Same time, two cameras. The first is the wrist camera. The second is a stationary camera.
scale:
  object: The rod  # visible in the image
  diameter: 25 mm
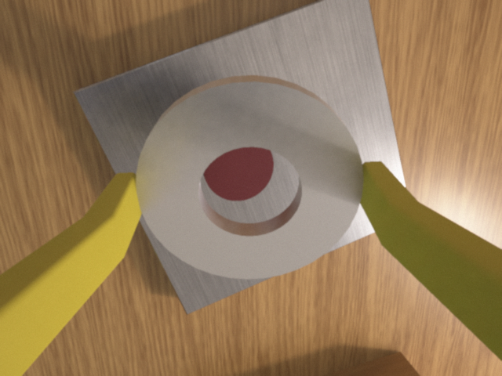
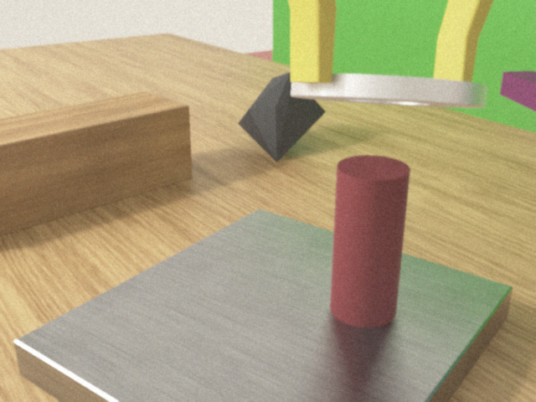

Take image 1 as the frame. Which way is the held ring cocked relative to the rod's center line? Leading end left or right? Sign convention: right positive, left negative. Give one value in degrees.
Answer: 11

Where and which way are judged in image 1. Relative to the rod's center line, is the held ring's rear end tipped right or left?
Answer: Left

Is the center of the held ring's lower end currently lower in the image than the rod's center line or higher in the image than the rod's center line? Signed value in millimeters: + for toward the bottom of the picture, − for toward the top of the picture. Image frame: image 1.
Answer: -1.9

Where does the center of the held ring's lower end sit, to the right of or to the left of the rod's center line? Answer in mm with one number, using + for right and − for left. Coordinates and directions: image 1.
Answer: -1.4

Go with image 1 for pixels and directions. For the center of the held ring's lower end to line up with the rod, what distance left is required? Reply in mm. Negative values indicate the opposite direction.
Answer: -1.4

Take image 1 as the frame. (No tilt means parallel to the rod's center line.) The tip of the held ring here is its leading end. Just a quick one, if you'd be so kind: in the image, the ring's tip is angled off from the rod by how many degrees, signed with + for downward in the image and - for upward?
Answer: -11°

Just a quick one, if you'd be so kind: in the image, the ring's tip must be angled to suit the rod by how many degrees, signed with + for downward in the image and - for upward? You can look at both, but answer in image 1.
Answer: +11°
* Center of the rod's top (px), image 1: (239, 167)
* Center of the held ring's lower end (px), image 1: (249, 182)
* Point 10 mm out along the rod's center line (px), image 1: (245, 175)
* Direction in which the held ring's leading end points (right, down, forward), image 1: [-0.02, -0.50, 0.87]
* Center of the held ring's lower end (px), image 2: (385, 102)
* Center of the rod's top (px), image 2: (373, 167)
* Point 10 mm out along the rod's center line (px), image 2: (375, 139)
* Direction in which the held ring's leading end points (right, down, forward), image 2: [-0.06, 0.99, 0.14]
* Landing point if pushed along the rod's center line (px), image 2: (380, 167)
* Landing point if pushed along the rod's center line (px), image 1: (235, 162)

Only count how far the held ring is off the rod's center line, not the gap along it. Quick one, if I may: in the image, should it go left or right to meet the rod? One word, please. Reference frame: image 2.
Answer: left

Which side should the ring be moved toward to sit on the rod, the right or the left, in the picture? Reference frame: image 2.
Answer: left
